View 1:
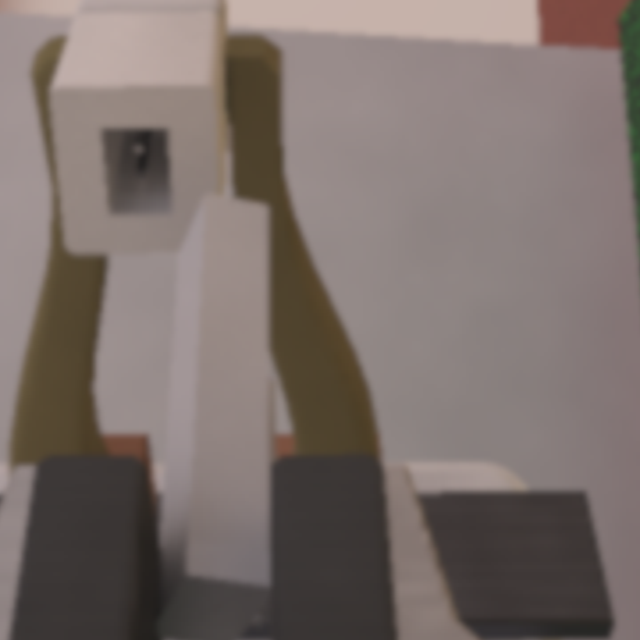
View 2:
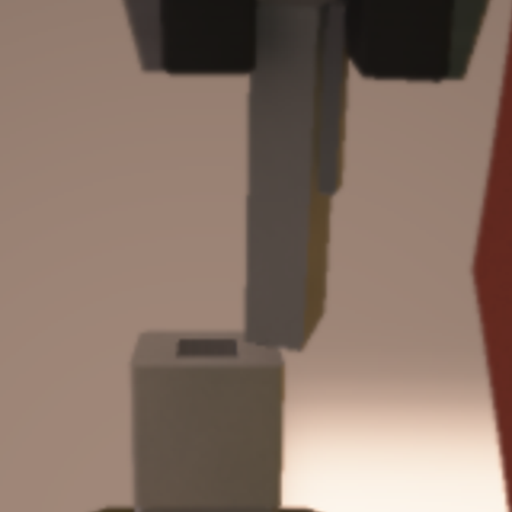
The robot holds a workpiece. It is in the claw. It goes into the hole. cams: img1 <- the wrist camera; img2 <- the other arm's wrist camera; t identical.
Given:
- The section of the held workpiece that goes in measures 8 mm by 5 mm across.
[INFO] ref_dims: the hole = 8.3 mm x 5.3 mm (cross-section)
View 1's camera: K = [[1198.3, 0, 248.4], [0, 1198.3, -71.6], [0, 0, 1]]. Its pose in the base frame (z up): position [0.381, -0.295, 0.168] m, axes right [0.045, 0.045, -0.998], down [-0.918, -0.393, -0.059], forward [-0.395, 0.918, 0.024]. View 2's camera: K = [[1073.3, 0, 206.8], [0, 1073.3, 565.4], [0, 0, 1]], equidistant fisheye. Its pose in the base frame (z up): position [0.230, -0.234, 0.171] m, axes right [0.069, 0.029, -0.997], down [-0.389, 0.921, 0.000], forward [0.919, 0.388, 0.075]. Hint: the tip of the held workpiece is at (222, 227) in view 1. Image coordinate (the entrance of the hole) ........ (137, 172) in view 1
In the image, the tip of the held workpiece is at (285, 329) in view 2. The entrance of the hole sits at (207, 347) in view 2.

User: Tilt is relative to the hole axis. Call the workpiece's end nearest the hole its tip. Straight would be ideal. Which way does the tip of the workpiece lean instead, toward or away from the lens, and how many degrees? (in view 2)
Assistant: Away from the lens, 15°

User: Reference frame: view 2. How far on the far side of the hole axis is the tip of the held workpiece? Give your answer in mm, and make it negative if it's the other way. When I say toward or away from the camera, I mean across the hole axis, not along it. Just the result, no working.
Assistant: -3.4

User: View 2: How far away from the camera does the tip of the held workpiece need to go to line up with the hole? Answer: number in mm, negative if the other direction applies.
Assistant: +3.4

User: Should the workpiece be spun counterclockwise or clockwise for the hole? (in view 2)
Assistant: Counterclockwise

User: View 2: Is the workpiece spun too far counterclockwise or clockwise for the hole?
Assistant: Clockwise

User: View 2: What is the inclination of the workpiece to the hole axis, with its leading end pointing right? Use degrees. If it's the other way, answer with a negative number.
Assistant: -1

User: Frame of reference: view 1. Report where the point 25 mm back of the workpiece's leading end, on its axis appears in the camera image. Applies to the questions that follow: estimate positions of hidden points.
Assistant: (211, 552)

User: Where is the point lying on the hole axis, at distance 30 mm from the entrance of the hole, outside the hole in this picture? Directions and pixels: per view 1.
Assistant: (84, 478)

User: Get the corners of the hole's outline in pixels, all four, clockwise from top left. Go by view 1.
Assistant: (100, 128), (168, 127), (173, 214), (108, 215)

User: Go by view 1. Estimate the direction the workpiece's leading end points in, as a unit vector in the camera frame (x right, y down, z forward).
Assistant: [0.01, -0.62, 0.78]

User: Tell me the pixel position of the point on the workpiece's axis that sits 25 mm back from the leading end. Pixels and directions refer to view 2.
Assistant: (295, 42)

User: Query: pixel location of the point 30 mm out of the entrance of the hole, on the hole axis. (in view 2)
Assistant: (207, 11)

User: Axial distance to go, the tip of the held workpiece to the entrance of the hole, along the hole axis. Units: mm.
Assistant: 2.3 mm

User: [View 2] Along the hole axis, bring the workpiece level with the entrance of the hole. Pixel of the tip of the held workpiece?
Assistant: (285, 356)

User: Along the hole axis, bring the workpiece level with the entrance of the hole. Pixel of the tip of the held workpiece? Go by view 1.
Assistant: (223, 209)
